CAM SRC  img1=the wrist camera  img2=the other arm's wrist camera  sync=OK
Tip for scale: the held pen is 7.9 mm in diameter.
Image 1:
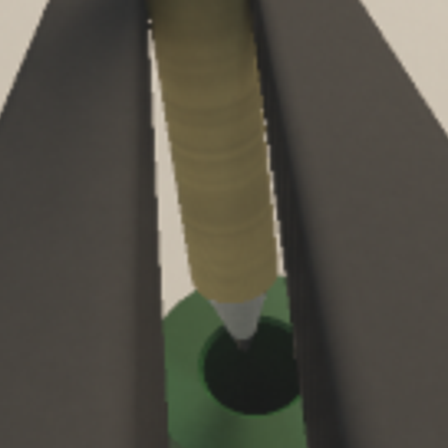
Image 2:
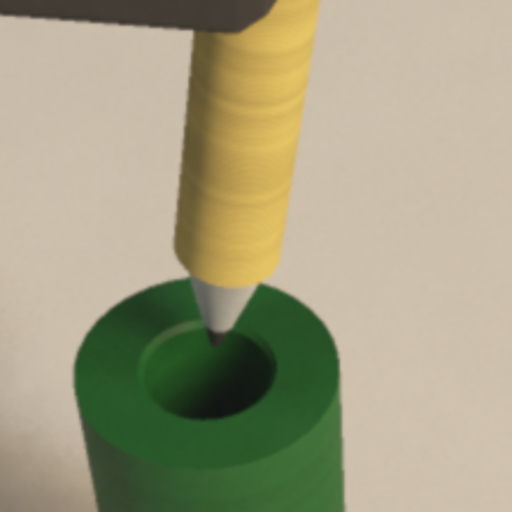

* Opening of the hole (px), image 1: (255, 364)
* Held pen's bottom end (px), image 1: (245, 347)
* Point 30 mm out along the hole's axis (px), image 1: (245, 151)
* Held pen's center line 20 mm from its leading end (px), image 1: (223, 185)
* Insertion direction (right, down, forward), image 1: [0.02, 0.75, 0.66]
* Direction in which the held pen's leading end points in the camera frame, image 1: [0.08, 0.84, 0.54]
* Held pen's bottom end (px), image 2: (215, 343)
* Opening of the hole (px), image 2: (207, 368)
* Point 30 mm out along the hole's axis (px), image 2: (170, 51)
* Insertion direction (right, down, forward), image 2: [-0.04, 0.56, 0.83]
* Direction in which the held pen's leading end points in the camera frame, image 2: [-0.20, 0.54, 0.82]
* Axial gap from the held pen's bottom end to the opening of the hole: 2.2 mm
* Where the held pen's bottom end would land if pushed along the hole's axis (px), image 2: (217, 362)
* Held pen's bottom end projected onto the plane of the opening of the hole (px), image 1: (245, 360)
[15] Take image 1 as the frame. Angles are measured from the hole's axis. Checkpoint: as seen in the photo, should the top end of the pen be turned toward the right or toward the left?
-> right
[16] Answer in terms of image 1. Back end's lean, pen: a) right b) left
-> b
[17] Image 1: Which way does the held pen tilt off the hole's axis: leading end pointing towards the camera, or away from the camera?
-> Towards
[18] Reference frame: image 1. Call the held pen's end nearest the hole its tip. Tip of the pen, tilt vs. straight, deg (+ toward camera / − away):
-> 9°
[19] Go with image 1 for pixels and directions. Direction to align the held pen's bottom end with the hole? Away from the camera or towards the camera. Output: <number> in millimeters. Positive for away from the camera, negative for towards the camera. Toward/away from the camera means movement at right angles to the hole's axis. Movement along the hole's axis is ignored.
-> -0.5
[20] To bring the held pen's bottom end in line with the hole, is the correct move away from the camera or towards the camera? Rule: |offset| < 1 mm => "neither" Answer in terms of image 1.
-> neither
